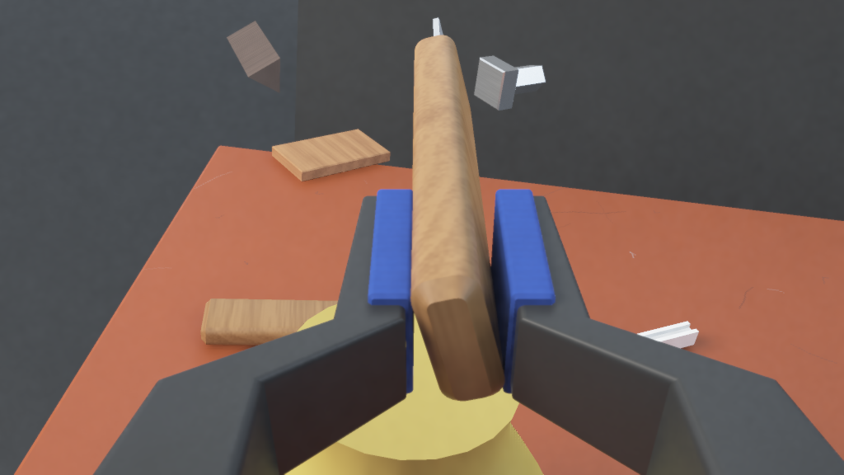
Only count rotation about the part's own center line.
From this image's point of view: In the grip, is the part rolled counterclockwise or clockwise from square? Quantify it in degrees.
counterclockwise, 14.1 deg
